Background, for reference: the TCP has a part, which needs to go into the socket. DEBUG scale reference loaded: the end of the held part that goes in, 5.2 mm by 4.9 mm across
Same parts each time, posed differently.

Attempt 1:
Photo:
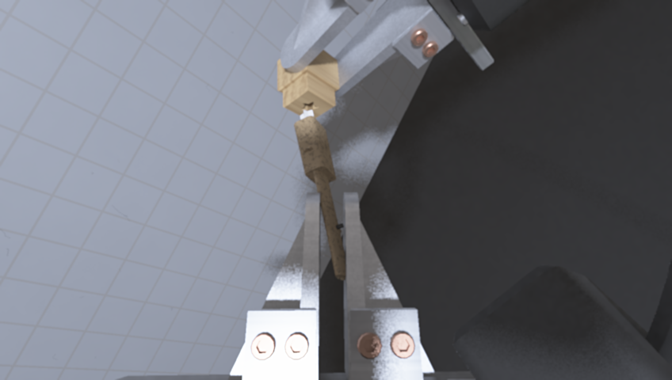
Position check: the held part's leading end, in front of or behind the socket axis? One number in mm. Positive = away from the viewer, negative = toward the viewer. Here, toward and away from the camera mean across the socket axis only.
-4.3
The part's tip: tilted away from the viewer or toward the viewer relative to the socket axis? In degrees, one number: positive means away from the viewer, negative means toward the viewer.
7

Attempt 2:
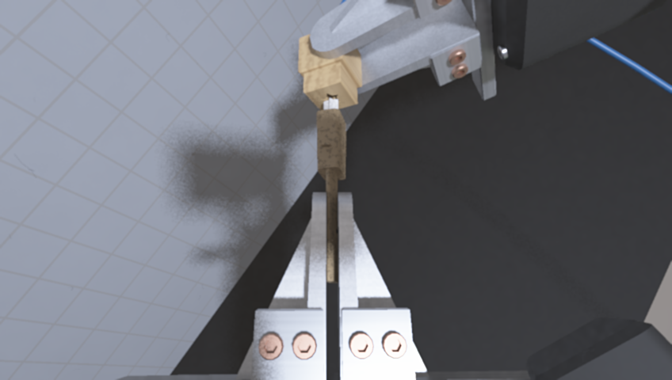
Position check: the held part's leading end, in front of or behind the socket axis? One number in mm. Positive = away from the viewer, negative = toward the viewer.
-0.2
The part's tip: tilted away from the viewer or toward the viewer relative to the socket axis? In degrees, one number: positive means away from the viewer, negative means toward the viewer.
0

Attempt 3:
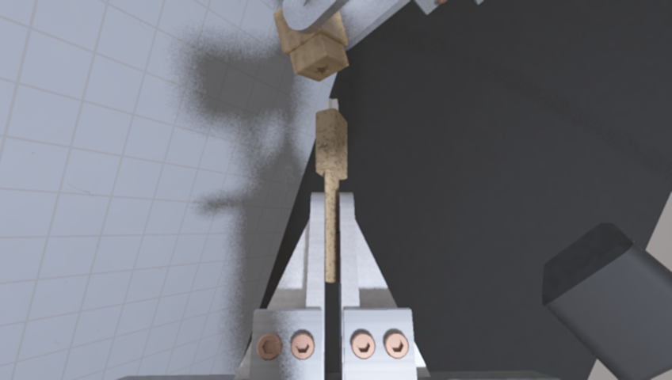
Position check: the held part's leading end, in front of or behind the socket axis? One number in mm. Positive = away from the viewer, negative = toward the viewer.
-1.3
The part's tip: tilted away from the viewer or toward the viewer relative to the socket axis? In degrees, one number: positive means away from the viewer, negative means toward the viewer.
16

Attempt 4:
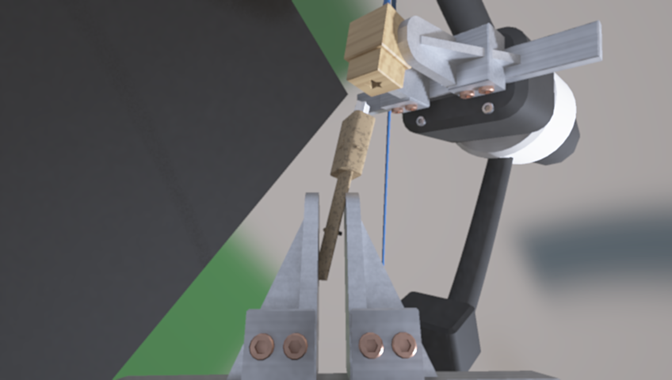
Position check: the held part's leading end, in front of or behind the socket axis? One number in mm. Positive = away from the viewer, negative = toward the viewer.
-0.8
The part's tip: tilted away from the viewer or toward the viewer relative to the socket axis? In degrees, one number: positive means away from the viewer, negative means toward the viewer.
10

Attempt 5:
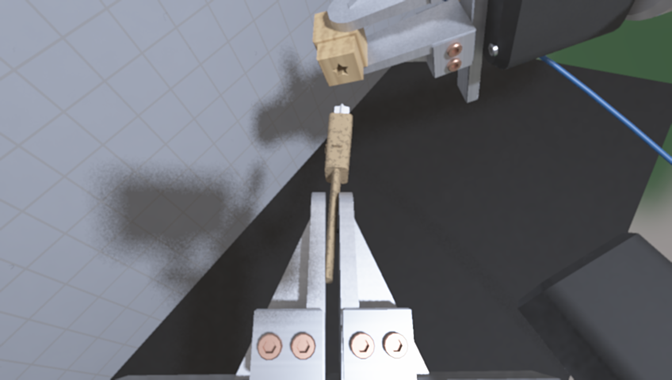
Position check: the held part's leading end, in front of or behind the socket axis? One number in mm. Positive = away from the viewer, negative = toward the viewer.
2.0
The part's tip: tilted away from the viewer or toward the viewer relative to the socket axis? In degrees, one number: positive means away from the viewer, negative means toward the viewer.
0

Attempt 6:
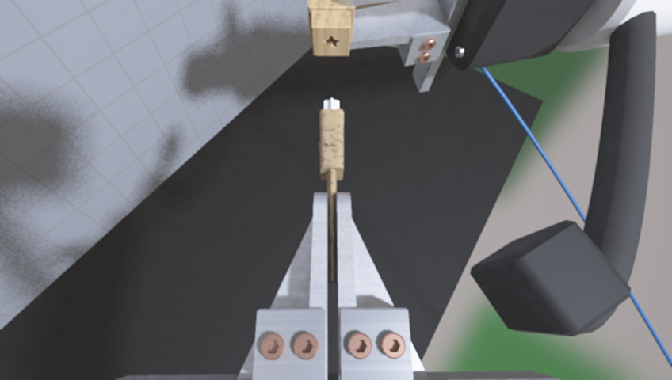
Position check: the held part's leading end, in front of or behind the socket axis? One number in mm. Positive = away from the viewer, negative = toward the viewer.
0.0
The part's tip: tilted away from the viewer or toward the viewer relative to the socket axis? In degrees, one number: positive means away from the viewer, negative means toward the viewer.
0

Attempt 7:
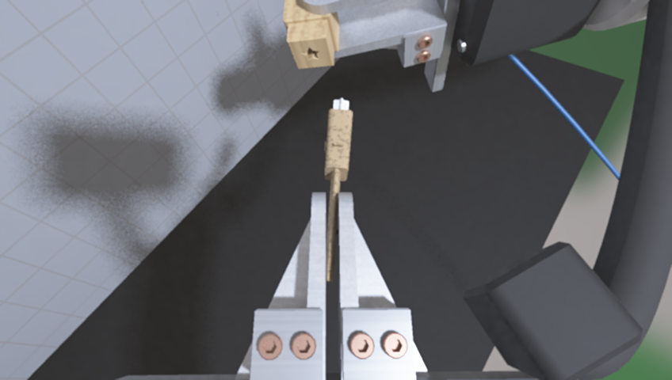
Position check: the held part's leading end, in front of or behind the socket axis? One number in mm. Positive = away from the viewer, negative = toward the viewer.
1.3
